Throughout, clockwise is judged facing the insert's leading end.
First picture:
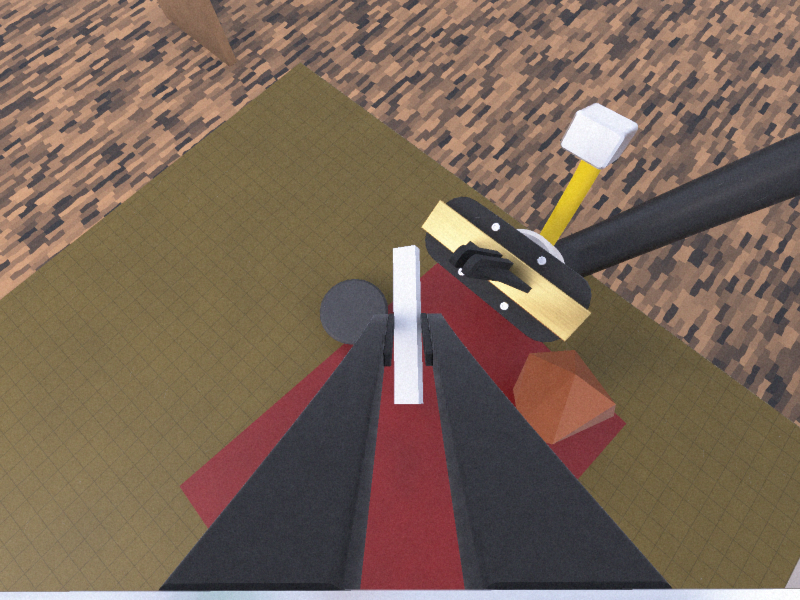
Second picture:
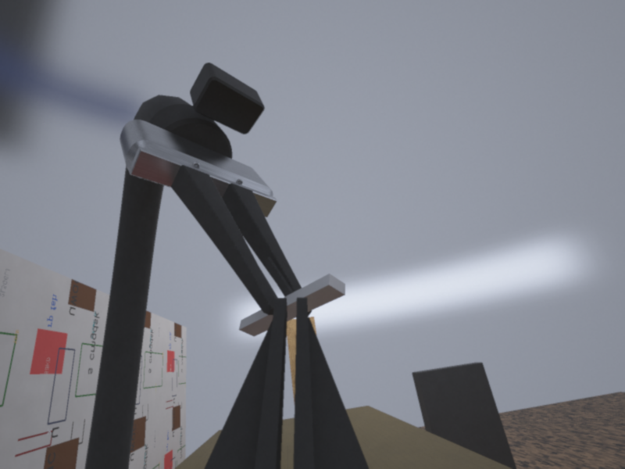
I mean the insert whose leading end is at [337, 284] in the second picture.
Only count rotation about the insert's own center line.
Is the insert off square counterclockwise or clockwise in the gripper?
Clockwise
